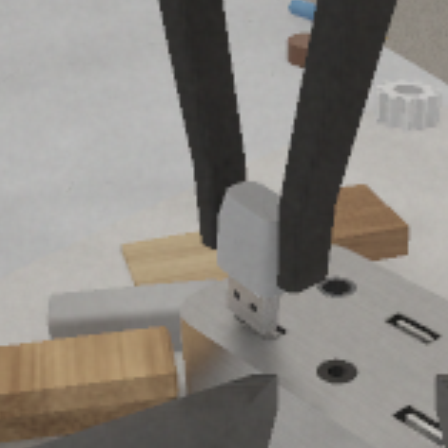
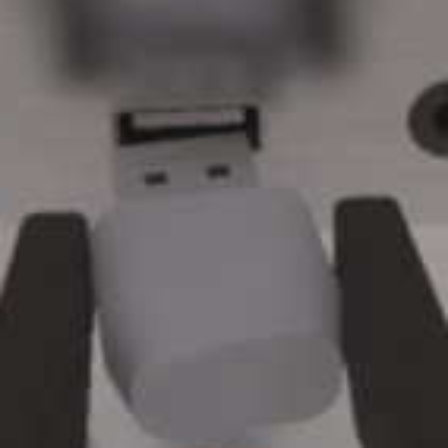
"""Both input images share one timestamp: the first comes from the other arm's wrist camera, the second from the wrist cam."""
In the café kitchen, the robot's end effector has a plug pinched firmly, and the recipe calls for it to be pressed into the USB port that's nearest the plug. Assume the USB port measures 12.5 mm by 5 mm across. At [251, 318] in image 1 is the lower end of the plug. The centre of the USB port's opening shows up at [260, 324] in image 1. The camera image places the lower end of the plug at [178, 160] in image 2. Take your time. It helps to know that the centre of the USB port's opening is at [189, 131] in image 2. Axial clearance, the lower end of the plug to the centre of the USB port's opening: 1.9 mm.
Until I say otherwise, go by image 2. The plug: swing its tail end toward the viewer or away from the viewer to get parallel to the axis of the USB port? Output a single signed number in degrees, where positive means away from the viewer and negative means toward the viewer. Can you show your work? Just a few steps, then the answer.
Tip at [178, 160]
20 mm back along its center line: [215, 301]
If it were straight, that would be at [181, 303]
The difference has a component of 0.5 px away from the viewer
At about 10.15 px/mm, that's 0.5 / 10.15 = 0.0 mm
Its tail end leans asin(0.0 / 20) = 0° that way
So: 0
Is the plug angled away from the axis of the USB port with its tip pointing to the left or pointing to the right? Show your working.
Tip at [178, 160]
20 mm back along its center line: [215, 301]
If it were straight, that would be at [181, 303]
The difference has a component of 33.9 px to the right
At about 13.0 px/mm, that's 33.9 / 13.0 = 2.6 mm
Its tail end leans asin(2.6 / 20) = 7° that way, so its tip points to the left
So: left
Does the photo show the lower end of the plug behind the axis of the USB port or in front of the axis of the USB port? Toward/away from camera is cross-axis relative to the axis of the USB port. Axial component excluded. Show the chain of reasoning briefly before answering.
Image 2: tip at [178, 160], USB port at [189, 131]
Image 1: tip at [251, 318], USB port at [260, 324]
Let g be the gap along the axis, d the offset away from image 2's camera, and s the offset to the right in image 2
s ≈ -1.0 mm
In image 2 it looks 2.5 mm out along the axis: 0.54 g + 0.84 d + 0.01 s = 2.5
In image 1 it looks 1.4 mm out along the axis: 0.83 g - 0.35 d - 0.43 s = 1.4
Solving: g = 1.9 mm, d = 1.8 mm
So: behind
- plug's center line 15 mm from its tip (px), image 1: [256, 261]
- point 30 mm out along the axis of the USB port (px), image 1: [259, 200]
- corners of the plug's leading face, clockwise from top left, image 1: [225, 308], [241, 300], [277, 328], [261, 336]
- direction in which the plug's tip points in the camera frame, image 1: [-0.13, 0.74, 0.66]
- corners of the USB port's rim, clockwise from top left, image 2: [116, 111], [259, 104], [261, 151], [120, 158]
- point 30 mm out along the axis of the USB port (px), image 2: [196, 354]
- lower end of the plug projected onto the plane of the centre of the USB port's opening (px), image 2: [178, 148]
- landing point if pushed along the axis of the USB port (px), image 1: [251, 325]
